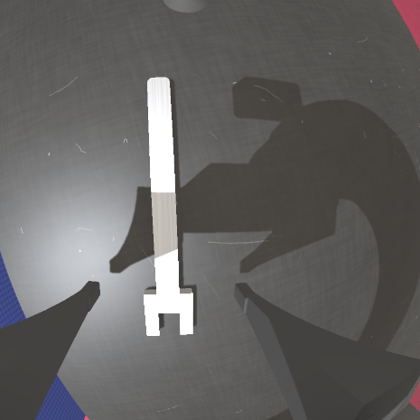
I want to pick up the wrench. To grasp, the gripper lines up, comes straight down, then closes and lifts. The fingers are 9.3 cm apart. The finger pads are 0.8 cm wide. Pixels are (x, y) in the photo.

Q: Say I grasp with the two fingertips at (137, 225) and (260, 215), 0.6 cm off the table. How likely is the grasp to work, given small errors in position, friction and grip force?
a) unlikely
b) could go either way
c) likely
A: c
